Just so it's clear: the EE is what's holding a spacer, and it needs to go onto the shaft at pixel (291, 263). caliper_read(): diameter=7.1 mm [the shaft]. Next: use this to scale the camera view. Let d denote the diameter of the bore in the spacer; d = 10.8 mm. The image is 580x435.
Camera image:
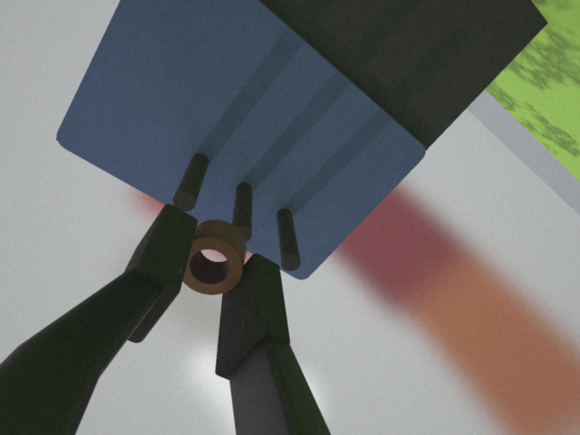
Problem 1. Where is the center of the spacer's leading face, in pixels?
(217,246)

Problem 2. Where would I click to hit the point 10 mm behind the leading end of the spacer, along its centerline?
(211,262)

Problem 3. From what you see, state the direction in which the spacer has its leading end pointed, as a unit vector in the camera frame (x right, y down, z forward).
[-0.02, -0.38, 0.93]

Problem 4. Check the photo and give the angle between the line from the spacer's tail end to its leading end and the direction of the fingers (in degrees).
8 degrees

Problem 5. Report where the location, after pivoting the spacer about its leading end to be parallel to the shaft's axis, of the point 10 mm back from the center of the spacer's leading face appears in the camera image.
(214,266)

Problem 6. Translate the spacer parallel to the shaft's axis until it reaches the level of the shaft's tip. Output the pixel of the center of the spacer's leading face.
(221,226)

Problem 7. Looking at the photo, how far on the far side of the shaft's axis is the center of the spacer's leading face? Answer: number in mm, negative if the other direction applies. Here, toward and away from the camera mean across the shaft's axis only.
-16

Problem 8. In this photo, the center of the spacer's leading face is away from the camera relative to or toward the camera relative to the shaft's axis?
Toward

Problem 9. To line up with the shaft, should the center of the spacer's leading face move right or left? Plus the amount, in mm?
Right, 24 mm

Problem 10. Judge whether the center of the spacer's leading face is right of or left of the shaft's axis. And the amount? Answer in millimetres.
Left, 24 mm

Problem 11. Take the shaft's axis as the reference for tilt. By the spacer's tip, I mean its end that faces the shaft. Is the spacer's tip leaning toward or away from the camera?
It's leaning away from the camera.

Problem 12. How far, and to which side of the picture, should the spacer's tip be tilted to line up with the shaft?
4° to the left

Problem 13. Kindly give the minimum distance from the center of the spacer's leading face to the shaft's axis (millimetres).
29 mm
